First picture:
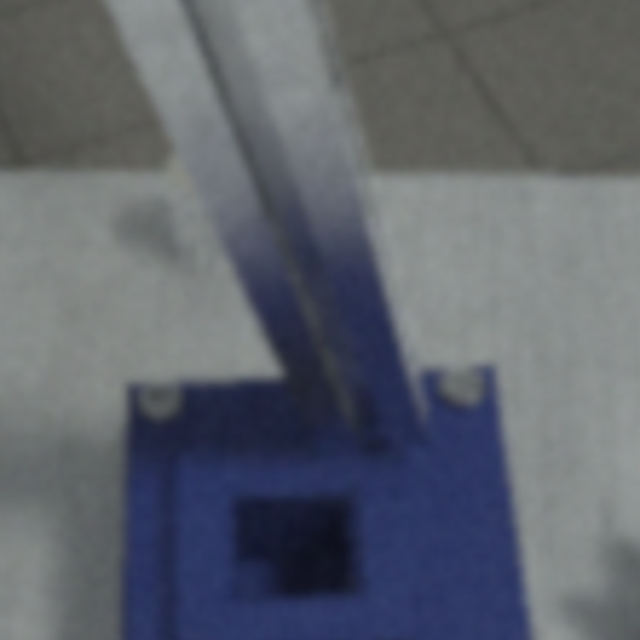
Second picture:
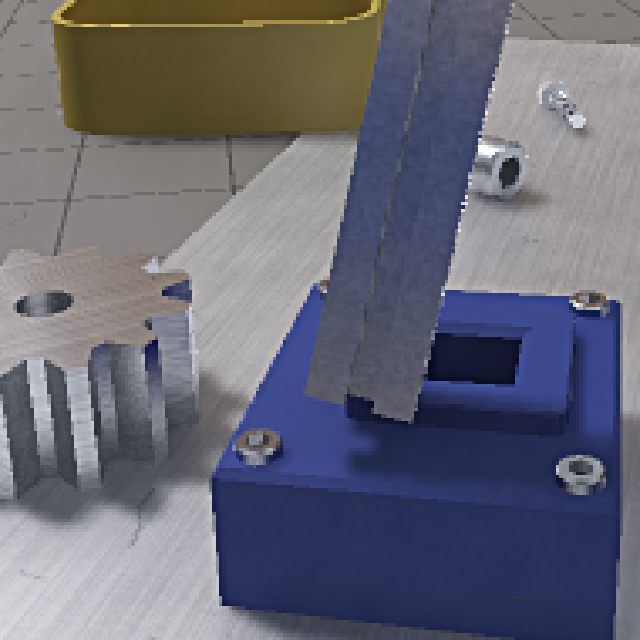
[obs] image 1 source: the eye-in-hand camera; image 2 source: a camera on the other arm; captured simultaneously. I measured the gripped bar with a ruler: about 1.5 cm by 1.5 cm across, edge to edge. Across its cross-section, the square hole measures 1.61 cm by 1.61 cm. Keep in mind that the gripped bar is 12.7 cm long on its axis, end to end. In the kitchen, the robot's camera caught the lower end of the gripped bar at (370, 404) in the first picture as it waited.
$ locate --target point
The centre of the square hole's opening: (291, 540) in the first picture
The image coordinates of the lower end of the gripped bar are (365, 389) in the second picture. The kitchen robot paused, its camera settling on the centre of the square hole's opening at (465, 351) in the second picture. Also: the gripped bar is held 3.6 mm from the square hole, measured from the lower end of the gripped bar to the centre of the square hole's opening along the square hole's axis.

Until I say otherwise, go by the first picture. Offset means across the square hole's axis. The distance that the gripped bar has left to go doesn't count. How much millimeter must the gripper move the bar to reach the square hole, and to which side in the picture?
10.1 mm to the left

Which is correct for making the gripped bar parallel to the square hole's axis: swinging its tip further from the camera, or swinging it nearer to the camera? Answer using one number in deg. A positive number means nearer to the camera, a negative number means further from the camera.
11

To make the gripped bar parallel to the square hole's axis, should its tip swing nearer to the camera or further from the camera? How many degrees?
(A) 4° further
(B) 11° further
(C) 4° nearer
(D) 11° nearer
D

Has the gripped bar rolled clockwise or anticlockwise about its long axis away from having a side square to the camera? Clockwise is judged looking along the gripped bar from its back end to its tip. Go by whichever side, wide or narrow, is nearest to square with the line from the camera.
Clockwise

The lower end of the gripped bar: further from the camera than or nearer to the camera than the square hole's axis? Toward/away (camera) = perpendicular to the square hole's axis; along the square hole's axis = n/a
Further

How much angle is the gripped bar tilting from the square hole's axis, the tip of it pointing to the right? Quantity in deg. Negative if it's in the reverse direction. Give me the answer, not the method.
11

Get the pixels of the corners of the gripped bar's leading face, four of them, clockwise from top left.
(312, 367), (417, 348), (430, 443), (322, 461)

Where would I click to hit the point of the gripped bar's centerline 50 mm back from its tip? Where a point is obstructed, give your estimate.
(303, 218)

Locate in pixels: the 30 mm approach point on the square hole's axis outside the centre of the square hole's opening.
(291, 413)

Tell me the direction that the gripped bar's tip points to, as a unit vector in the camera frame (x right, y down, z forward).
[0.31, 0.33, 0.89]

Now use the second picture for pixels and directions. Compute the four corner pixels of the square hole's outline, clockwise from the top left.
(422, 324), (522, 330), (514, 381), (406, 373)

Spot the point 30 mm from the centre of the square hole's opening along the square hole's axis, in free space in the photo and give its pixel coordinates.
(467, 169)

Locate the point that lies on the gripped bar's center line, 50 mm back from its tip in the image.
(444, 40)

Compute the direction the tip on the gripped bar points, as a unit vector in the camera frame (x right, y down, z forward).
[-0.21, 0.95, 0.23]

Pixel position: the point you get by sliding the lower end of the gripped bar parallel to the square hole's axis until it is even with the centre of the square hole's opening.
(366, 411)

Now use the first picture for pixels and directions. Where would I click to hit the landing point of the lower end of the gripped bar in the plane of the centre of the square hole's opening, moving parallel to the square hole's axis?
(369, 419)
